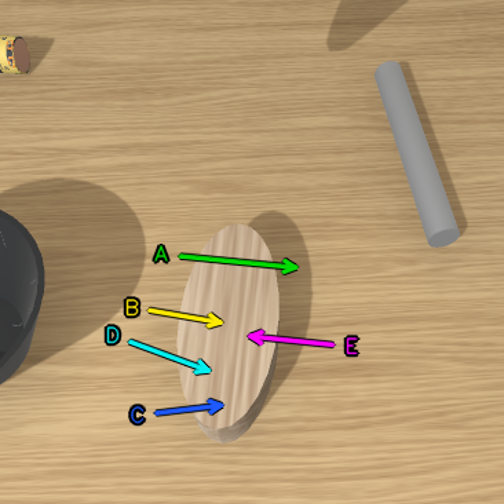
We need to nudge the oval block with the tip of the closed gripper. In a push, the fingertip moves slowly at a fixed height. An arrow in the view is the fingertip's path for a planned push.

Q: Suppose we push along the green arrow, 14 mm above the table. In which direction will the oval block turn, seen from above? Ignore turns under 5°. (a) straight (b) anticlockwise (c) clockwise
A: c
